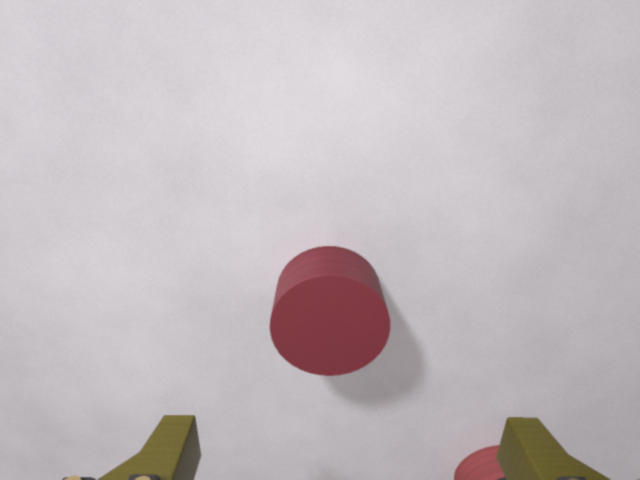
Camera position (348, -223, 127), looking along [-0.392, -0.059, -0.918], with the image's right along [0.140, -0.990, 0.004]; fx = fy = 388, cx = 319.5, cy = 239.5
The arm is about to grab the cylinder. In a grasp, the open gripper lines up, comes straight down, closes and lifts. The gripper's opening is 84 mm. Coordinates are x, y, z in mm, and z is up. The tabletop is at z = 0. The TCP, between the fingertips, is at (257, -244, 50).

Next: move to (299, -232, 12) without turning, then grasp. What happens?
A finger catches its edge, and pushes it aside.

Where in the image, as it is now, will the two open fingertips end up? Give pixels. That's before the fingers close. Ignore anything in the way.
(195, 238) and (454, 241)

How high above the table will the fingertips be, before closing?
12 mm

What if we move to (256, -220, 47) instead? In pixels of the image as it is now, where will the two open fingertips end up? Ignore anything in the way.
(115, 421) and (414, 423)
